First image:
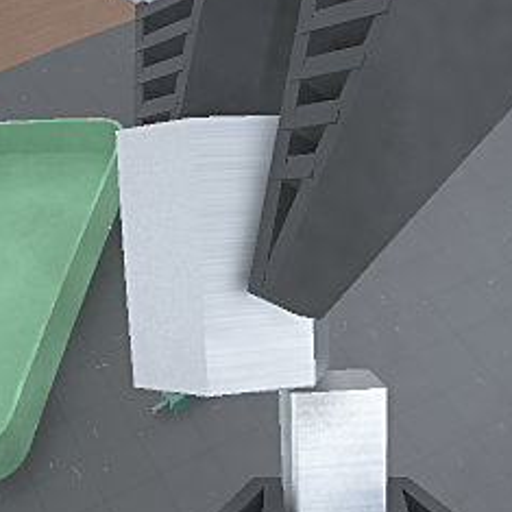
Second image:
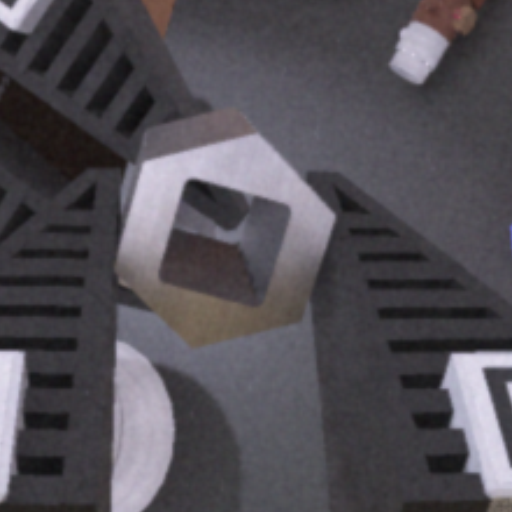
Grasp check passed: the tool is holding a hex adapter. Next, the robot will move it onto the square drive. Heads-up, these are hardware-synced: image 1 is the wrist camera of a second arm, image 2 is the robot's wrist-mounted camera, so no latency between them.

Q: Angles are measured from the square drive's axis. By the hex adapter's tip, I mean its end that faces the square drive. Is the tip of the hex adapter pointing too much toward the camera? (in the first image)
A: Yes
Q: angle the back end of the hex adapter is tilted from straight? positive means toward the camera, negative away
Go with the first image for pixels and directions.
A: -2°
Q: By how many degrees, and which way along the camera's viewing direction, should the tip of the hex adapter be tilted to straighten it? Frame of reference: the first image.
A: 2° away from the camera
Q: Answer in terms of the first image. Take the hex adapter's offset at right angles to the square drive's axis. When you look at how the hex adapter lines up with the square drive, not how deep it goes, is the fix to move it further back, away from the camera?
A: Yes
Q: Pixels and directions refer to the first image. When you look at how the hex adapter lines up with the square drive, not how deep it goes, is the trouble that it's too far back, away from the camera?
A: No
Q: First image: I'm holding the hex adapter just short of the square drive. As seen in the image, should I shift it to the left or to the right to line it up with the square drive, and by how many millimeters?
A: To the right, 12.7 mm
